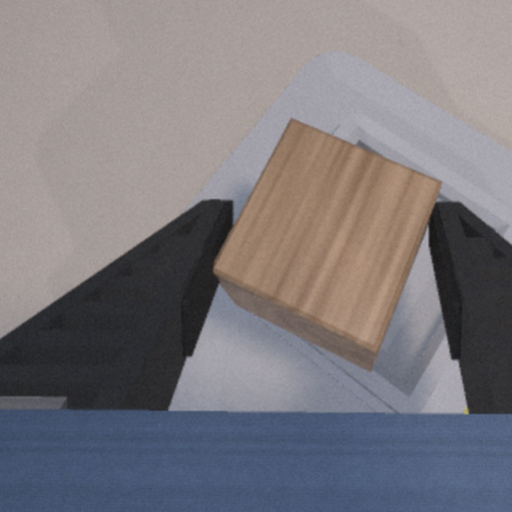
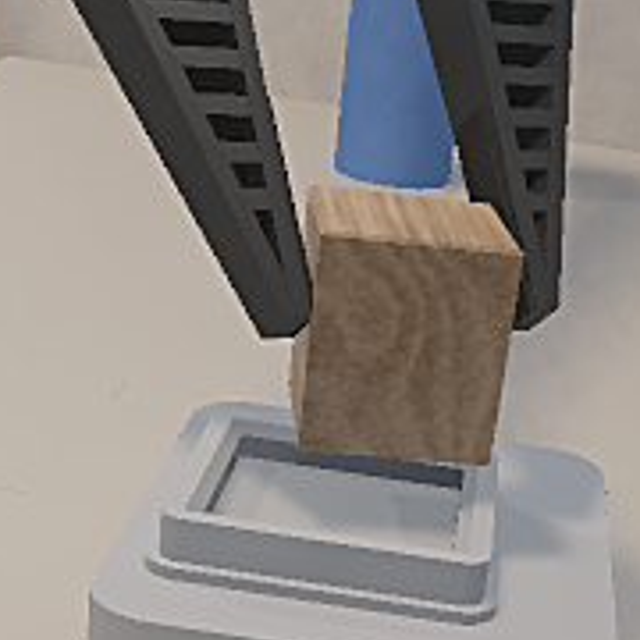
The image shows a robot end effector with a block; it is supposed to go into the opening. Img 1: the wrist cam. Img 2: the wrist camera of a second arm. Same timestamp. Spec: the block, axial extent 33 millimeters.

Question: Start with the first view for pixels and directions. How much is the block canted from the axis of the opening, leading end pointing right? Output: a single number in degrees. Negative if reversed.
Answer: 0
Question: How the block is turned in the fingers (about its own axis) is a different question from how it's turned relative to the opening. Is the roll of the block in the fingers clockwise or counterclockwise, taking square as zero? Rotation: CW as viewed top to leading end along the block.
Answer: clockwise
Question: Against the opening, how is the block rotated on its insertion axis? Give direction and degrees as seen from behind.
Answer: Anticlockwise 11°
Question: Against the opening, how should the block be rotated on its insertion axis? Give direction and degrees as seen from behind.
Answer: Clockwise 11°
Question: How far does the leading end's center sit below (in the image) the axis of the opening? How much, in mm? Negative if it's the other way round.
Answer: 5.4
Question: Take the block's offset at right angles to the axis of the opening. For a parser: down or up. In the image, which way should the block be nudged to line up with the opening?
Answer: up
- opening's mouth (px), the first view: (380,248)
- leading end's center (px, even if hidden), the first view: (334,268)
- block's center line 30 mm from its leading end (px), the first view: (330,228)
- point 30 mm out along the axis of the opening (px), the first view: (385,206)
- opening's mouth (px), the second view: (342,480)
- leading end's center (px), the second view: (384,425)
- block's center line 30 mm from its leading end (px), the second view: (409,233)
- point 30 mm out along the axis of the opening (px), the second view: (366,286)
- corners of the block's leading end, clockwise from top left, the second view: (292,389), (459,403), (484,465), (301,450)
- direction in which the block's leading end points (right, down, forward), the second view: [-0.13, 0.89, 0.44]
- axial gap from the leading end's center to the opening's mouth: 6.1 mm
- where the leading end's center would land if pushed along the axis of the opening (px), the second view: (379,462)
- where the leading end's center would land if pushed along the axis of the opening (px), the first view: (334,274)
